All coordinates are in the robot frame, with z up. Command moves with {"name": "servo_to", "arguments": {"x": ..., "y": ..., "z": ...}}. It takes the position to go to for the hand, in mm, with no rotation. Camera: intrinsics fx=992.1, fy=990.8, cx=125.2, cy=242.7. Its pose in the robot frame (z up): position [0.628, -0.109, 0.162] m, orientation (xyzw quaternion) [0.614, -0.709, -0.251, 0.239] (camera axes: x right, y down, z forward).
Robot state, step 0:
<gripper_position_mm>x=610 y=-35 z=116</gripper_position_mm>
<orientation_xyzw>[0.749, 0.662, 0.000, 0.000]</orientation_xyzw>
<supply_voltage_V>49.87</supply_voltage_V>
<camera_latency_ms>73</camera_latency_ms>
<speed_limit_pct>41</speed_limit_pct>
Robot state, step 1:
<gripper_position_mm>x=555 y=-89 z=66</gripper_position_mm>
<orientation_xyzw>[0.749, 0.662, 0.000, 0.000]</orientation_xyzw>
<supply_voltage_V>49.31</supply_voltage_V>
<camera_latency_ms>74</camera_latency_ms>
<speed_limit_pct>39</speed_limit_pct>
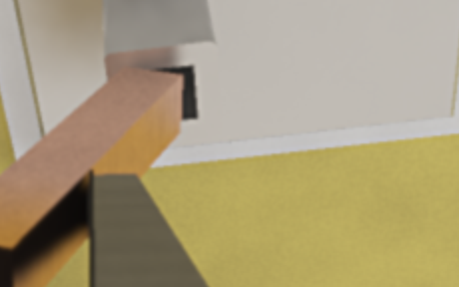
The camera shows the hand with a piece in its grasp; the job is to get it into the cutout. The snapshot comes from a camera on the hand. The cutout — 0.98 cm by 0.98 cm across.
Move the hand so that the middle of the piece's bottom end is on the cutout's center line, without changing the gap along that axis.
{"name": "servo_to", "arguments": {"x": 554, "y": -91, "z": 66}}

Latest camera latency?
74 ms
